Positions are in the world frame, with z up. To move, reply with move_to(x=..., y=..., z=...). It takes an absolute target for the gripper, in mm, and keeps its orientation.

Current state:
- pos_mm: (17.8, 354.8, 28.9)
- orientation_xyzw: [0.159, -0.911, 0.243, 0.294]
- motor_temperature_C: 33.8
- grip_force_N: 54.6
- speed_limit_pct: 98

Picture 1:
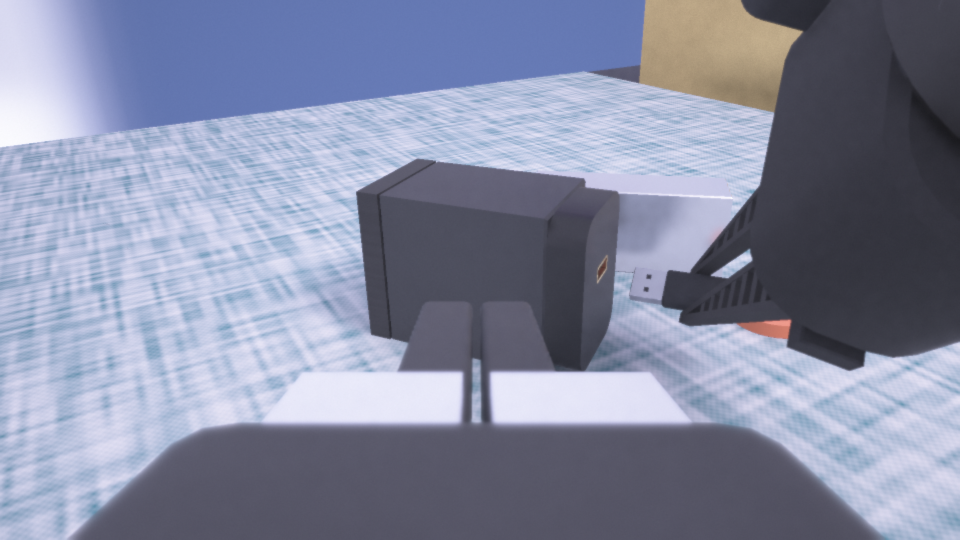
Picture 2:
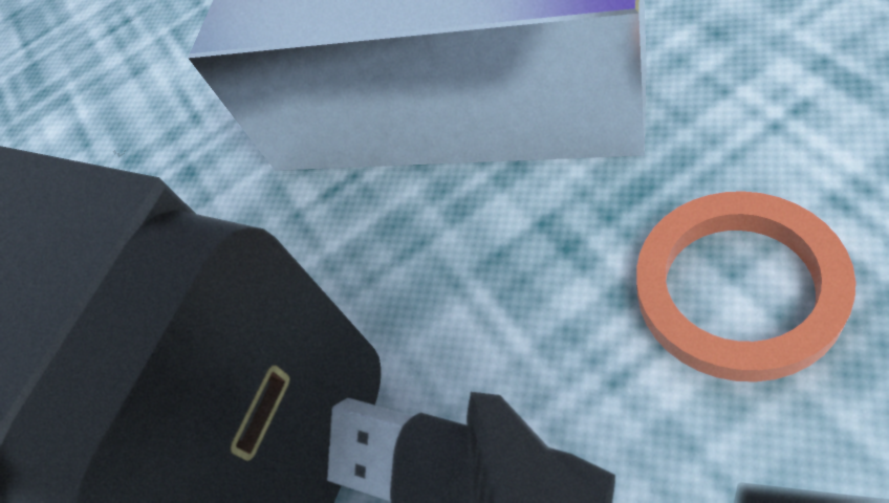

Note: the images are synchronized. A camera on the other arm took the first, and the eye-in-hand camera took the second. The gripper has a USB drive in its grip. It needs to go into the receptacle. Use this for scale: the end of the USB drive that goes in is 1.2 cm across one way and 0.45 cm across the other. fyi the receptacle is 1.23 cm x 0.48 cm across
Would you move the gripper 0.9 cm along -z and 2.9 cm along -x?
move_to(x=-11.2, y=354.8, z=19.9)
